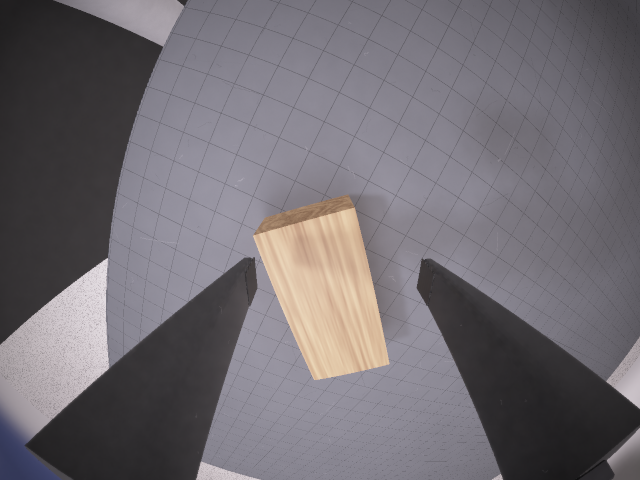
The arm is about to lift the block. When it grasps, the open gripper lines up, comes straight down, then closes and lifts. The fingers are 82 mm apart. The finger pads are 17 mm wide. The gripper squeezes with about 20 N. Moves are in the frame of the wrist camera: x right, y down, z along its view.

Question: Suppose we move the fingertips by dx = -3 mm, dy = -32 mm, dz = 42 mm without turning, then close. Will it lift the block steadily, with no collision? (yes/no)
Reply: no

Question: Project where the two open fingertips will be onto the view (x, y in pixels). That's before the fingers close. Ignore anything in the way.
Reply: (266, 216) and (392, 217)

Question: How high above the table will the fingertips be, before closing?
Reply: 17 mm

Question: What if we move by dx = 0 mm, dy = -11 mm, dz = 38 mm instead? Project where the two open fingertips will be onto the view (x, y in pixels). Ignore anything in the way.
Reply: (269, 248) and (398, 249)

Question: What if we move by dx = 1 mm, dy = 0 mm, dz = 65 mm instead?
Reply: (278, 262) and (390, 263)

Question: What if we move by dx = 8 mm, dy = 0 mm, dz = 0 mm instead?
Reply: (271, 273) and (432, 273)

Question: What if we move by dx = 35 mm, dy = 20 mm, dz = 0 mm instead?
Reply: (326, 313) and (473, 306)
